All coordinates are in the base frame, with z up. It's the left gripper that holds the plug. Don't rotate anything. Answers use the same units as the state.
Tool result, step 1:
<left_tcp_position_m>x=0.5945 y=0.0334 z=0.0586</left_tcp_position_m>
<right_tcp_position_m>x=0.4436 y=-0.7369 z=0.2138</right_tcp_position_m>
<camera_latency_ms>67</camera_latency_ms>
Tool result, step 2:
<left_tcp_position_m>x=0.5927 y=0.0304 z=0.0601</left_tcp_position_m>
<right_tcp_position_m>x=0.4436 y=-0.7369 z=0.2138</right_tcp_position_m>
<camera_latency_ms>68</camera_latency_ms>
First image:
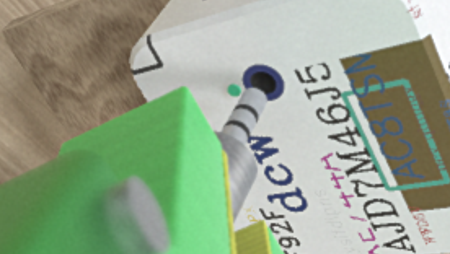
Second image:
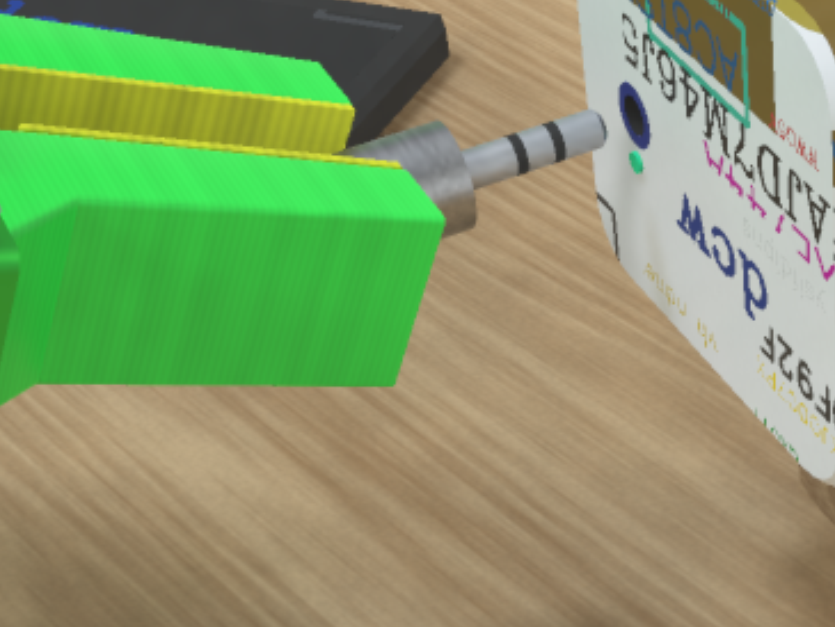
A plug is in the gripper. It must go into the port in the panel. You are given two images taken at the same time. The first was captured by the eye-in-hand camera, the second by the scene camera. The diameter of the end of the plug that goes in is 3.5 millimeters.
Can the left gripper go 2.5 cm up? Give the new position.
x=0.5927 y=0.0304 z=0.0851
